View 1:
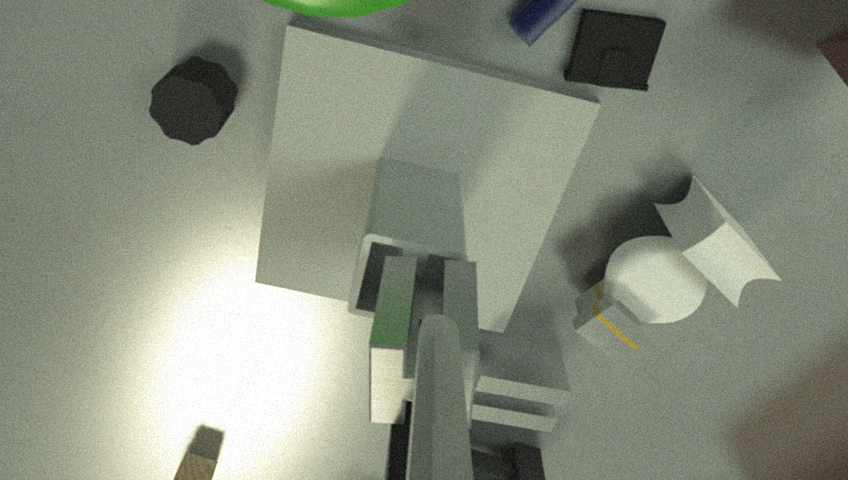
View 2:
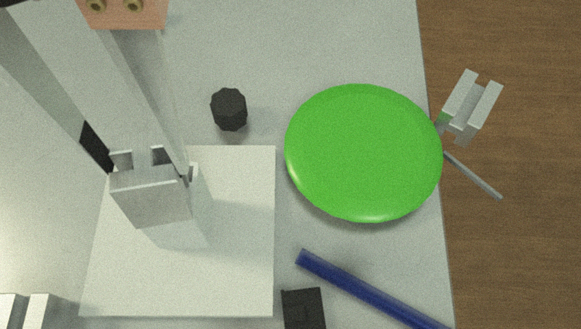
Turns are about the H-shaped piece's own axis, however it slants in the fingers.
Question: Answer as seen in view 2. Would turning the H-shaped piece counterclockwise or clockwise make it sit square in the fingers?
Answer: clockwise
